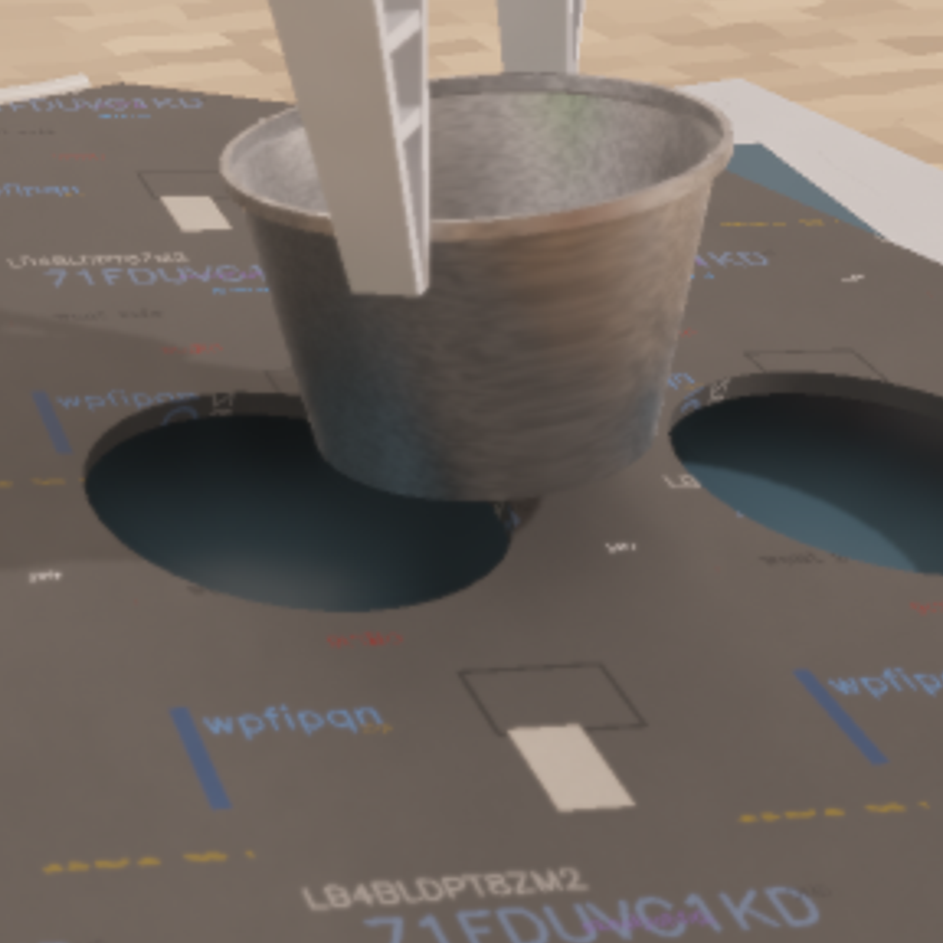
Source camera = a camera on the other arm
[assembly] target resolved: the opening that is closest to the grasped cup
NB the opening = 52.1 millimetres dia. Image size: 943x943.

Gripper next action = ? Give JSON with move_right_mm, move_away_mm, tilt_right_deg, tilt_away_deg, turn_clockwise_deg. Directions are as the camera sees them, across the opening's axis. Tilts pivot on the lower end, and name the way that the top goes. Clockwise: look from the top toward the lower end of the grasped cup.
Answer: {"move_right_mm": -21.0, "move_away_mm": -13.5, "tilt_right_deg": 11, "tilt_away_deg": -3, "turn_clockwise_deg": 0}
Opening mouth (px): [295, 492]
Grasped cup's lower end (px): [483, 429]
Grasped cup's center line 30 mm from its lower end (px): [471, 199]
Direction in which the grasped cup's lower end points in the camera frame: [0.14, 0.93, 0.35]
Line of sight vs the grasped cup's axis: 65.8°
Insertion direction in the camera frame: [-0.04, 0.89, 0.45]
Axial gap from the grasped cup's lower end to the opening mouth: 0.58 cm
